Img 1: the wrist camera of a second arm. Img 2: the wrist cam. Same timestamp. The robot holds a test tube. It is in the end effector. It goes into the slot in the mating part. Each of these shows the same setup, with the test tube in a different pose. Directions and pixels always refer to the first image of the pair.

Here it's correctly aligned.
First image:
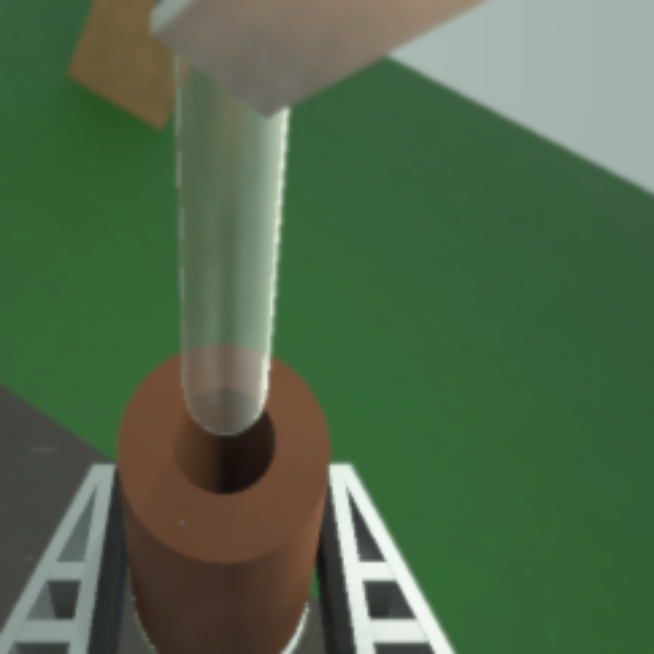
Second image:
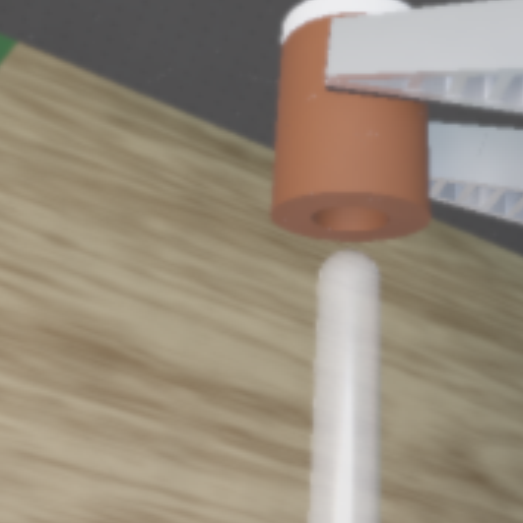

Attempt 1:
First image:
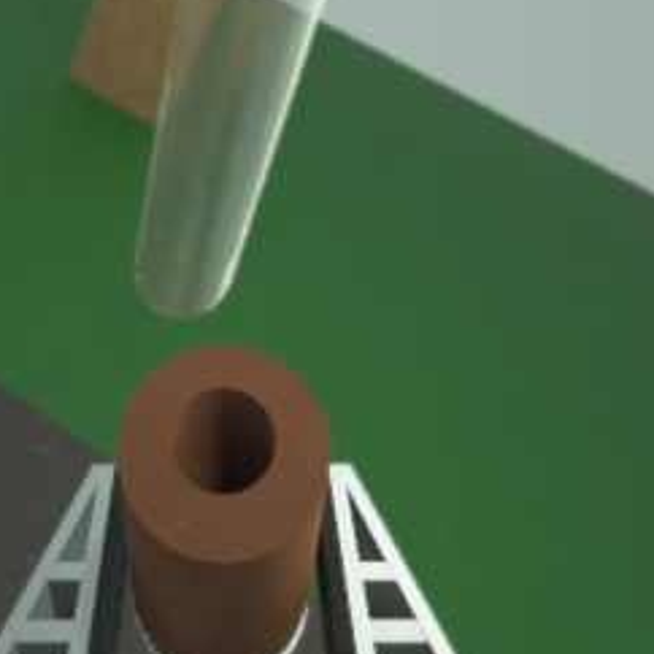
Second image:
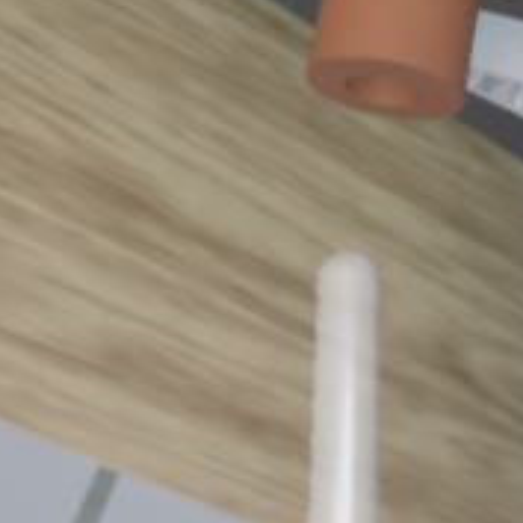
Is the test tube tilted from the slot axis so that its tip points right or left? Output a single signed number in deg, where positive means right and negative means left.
-9

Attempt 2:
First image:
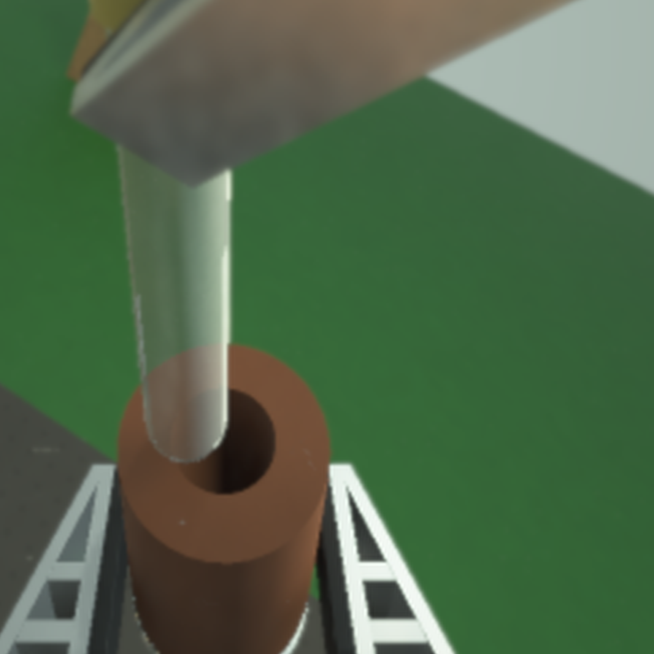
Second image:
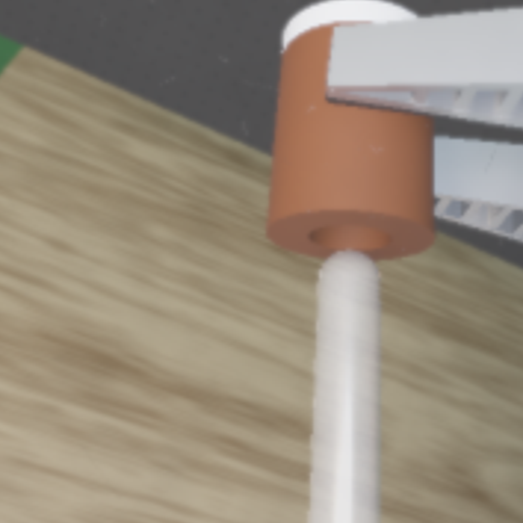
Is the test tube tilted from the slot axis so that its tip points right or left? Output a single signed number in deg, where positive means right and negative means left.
1
